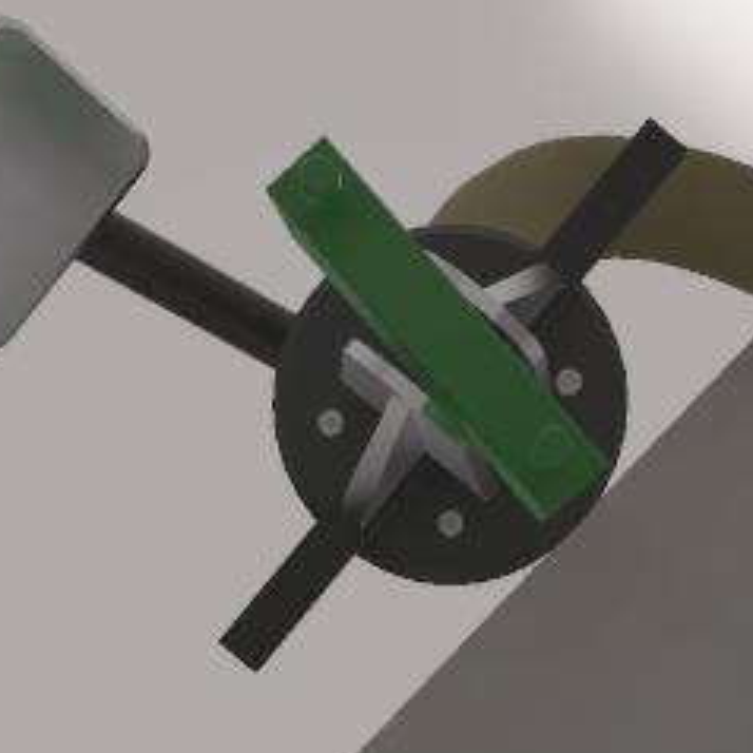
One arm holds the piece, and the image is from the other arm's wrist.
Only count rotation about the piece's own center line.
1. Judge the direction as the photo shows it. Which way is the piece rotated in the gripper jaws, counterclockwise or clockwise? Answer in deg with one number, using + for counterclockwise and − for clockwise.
-9.0
